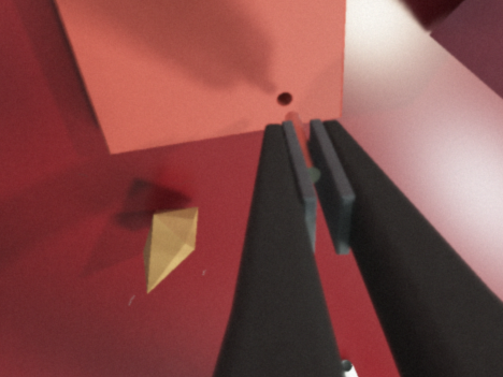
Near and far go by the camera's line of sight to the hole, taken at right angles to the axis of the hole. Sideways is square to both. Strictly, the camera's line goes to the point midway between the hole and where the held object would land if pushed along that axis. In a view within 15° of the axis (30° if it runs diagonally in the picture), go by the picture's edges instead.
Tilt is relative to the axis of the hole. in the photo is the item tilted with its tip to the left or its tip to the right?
right
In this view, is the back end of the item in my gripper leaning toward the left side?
Yes
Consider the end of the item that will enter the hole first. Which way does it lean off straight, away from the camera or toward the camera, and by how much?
Away from the camera, 9.1°
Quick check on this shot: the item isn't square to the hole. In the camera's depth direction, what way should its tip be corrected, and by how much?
Toward the camera, 9.1°
